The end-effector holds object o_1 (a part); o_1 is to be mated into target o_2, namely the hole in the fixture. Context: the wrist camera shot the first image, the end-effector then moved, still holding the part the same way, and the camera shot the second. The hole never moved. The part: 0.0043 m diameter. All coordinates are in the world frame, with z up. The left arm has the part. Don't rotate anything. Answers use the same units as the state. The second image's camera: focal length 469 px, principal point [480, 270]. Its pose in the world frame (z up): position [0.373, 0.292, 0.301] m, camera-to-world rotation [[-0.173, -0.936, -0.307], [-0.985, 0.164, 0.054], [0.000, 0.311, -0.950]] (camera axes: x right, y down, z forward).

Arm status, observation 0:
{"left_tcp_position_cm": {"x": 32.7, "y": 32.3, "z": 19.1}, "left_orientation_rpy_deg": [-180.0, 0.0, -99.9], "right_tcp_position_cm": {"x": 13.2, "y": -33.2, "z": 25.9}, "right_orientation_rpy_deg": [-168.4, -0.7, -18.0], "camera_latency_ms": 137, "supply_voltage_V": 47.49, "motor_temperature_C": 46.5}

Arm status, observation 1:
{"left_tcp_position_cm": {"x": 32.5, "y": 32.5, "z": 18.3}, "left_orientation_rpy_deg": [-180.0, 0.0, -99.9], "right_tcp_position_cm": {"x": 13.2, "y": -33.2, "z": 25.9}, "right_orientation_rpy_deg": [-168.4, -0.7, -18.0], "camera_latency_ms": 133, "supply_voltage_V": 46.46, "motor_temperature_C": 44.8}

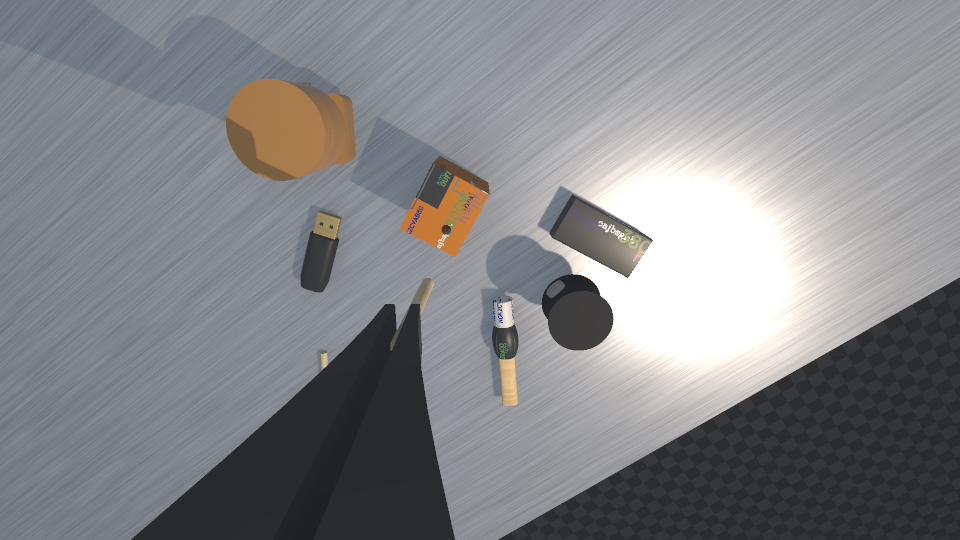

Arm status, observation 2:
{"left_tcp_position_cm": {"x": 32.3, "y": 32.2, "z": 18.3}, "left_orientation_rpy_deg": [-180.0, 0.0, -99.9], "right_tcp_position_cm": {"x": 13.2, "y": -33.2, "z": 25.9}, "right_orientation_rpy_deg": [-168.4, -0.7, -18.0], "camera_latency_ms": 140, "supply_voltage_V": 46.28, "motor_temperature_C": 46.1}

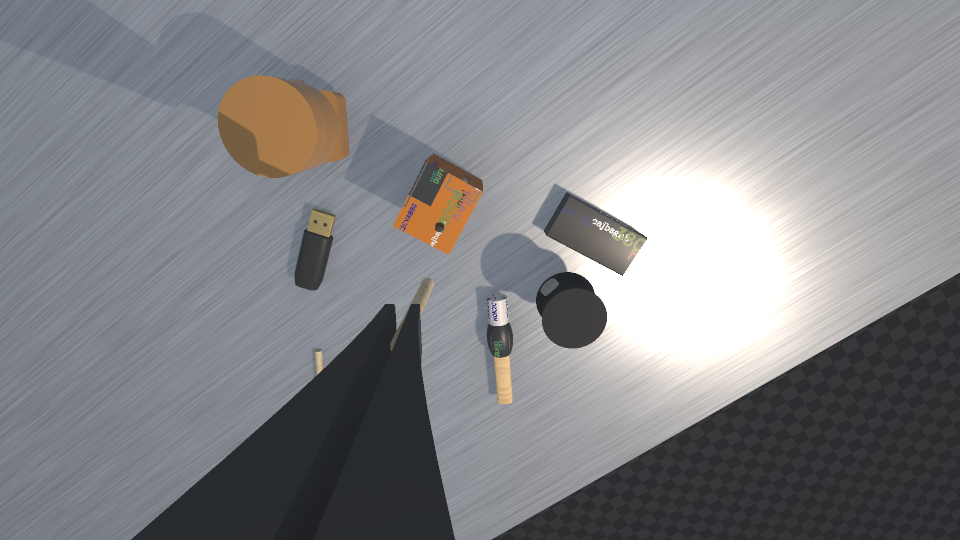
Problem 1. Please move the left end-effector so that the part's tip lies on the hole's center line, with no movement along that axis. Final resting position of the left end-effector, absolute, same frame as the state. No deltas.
{"x": 33.0, "y": 32.1, "z": 18.3}
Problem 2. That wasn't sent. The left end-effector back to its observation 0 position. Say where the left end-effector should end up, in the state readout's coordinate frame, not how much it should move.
{"x": 32.7, "y": 32.3, "z": 19.1}
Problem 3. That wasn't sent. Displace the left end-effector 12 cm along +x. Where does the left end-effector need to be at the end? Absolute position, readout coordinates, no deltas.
{"x": 44.3, "y": 32.2, "z": 18.3}
